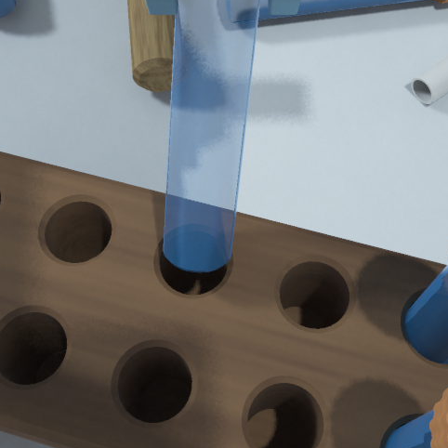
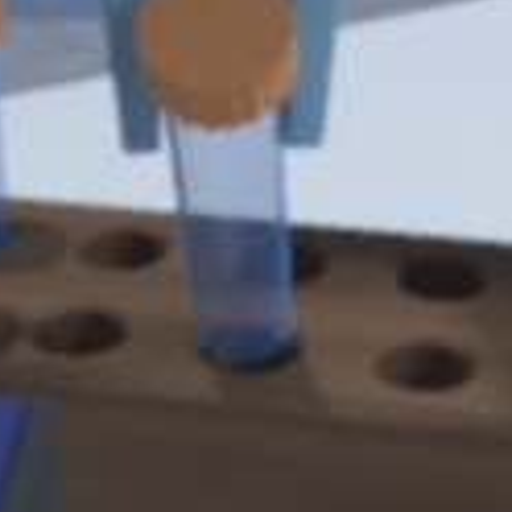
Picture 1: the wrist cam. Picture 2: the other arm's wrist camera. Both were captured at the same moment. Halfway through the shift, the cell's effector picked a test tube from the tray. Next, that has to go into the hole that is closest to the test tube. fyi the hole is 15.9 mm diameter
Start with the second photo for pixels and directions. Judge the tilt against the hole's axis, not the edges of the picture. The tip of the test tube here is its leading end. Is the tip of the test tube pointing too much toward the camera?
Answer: No

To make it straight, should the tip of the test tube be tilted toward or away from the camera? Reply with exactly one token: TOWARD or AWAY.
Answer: TOWARD

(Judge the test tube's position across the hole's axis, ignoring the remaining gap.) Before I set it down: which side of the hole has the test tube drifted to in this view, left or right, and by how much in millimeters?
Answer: Left, 1.0 millimeters

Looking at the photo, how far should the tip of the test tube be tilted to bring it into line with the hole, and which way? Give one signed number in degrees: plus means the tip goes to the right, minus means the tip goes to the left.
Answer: -2.2°

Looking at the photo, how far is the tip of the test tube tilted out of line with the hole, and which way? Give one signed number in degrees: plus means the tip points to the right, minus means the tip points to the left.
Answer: 2.2°
